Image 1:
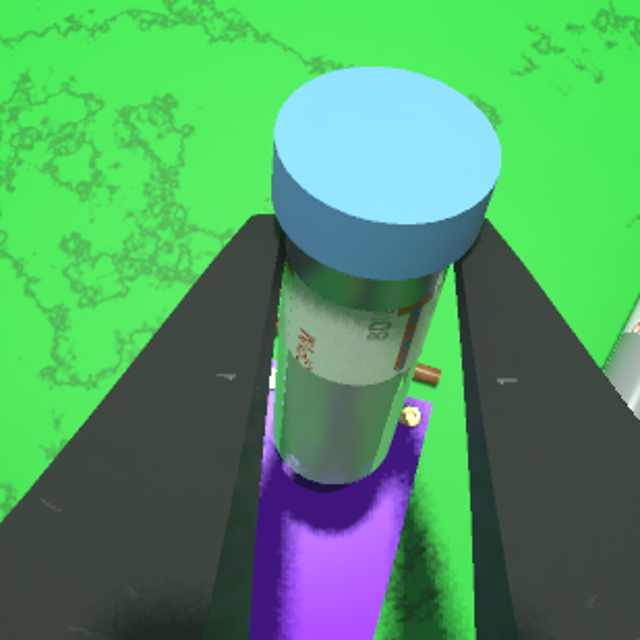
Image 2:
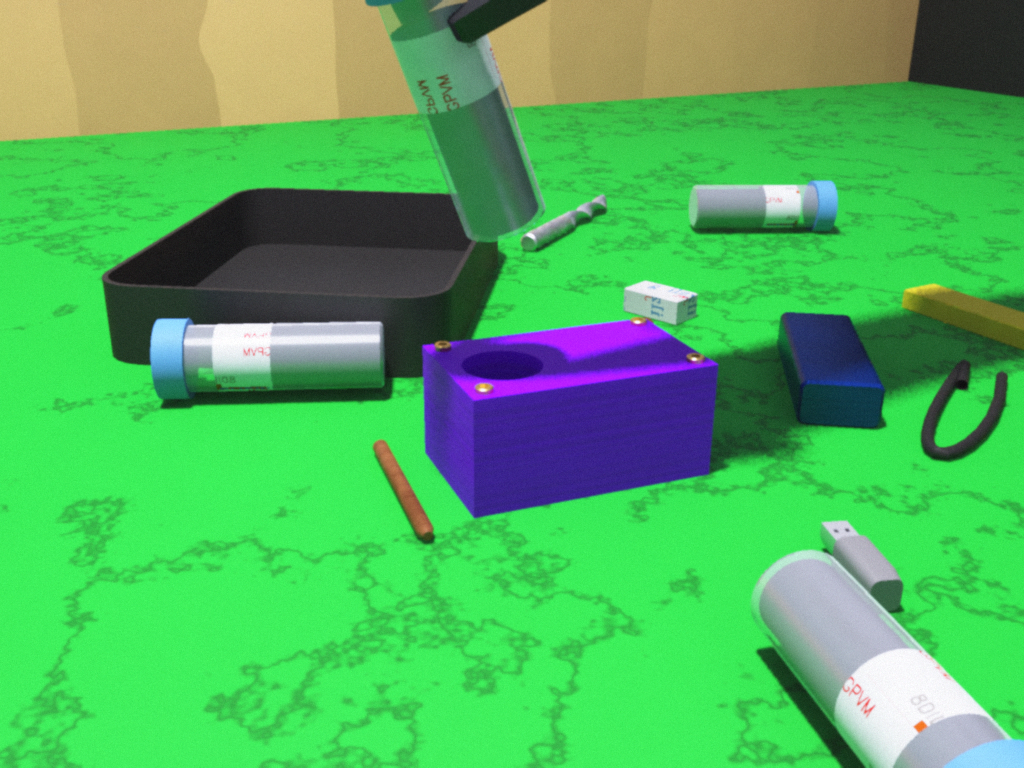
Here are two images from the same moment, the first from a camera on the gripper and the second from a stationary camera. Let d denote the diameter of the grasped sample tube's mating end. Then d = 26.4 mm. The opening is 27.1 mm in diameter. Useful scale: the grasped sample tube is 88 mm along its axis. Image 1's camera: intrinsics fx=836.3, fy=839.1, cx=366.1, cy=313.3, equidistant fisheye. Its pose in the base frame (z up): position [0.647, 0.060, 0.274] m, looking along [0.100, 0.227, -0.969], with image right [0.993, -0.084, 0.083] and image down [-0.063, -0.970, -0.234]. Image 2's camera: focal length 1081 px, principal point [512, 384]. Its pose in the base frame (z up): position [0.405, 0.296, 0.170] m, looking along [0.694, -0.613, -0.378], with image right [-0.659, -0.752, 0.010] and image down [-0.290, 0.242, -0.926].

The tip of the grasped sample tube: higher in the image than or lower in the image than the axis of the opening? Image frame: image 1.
Lower
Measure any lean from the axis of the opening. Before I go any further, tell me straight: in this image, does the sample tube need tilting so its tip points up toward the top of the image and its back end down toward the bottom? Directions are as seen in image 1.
Yes
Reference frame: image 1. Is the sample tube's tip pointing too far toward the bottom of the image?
Yes
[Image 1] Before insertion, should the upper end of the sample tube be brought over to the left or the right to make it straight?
left
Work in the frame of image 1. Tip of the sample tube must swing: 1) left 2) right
2
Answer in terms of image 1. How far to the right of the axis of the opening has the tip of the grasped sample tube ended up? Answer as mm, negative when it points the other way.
0
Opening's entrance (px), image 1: [324, 444]
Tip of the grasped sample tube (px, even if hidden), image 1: [331, 431]
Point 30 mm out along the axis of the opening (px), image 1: [328, 434]
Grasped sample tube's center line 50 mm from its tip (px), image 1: [357, 299]
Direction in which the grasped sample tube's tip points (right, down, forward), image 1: [-0.12, 0.57, 0.81]
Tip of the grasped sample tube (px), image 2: [506, 222]
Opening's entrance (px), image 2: [502, 365]
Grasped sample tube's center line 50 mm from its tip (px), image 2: [451, 71]
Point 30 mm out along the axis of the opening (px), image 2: [503, 277]
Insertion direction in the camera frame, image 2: [-0.01, 0.93, 0.38]
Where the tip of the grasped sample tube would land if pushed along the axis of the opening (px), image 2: [505, 364]
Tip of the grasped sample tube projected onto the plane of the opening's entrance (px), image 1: [324, 448]
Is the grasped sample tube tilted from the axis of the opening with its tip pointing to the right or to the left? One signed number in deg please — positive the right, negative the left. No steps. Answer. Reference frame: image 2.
19
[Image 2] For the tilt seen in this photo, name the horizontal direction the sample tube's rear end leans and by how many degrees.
Left, 19°
